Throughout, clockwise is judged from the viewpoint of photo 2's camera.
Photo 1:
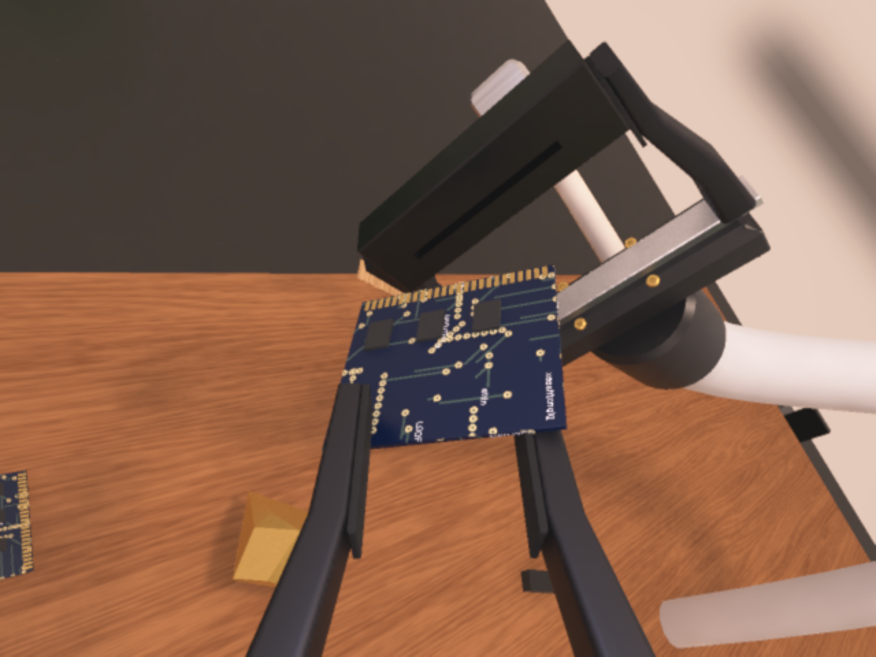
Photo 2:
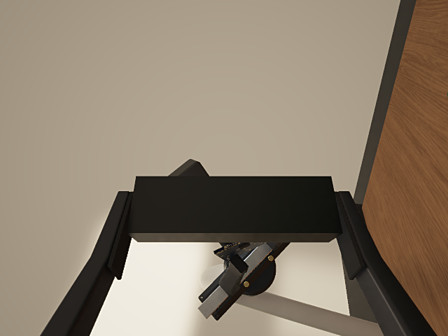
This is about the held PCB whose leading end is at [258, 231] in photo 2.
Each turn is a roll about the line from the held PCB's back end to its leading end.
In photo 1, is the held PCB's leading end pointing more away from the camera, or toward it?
Away

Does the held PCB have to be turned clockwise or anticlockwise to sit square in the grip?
Anticlockwise

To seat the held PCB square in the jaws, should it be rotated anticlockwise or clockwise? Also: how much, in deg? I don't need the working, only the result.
Anticlockwise, 21°
